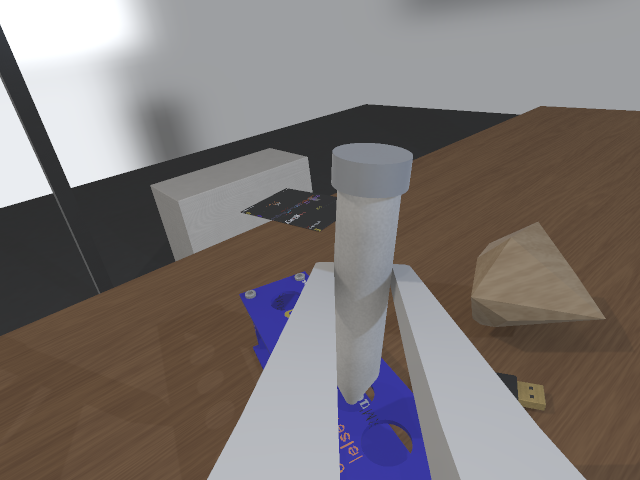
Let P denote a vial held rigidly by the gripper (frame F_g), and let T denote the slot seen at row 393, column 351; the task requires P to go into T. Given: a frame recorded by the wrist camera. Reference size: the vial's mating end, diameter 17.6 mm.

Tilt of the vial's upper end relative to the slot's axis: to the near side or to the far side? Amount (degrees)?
0.2 degrees to the far side

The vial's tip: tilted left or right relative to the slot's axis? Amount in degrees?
8.2 degrees left

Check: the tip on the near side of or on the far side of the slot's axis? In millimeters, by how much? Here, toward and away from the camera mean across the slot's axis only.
11.5 mm to the near side

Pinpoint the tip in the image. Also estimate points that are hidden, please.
(351, 399)

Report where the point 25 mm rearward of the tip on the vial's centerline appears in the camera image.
(355, 347)

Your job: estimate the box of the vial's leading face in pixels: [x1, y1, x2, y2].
[345, 394, 357, 404]

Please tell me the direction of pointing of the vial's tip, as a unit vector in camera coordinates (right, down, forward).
[-0.02, 0.89, 0.46]

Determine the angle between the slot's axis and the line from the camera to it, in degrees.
41.3

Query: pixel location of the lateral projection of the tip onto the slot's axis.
(349, 375)

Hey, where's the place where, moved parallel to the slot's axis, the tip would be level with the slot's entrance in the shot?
(353, 417)
